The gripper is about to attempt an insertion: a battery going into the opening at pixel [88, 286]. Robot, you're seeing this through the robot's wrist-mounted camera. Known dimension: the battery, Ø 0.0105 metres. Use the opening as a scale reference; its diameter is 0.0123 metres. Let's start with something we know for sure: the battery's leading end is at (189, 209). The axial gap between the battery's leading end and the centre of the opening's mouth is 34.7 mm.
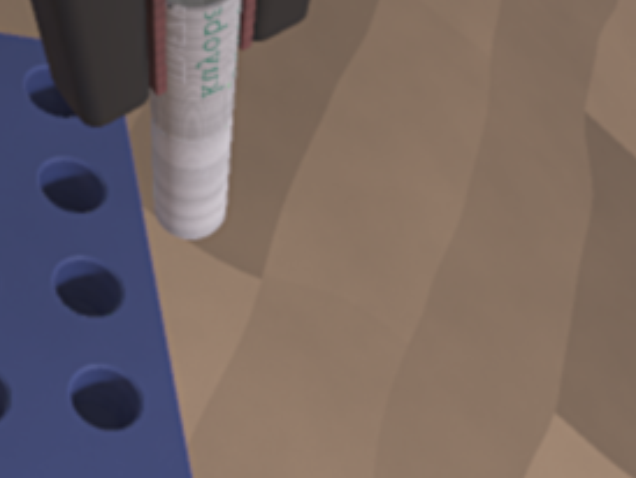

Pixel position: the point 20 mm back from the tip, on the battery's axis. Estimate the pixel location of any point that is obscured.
(191, 118)
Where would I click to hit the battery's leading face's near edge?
(180, 238)
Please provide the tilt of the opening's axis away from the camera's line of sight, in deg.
40
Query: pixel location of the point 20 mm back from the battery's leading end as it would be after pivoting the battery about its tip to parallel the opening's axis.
(237, 105)
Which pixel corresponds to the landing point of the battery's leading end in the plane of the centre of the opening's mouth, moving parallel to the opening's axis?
(127, 343)
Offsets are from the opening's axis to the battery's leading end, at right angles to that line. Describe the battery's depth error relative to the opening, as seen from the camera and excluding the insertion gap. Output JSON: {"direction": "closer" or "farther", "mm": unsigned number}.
{"direction": "closer", "mm": 8.0}
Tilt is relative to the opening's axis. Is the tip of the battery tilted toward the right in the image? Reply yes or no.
yes
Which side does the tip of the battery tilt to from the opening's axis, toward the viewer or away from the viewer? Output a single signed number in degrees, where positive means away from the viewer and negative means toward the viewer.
14
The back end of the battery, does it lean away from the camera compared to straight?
No
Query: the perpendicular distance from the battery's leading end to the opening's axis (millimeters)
12.9
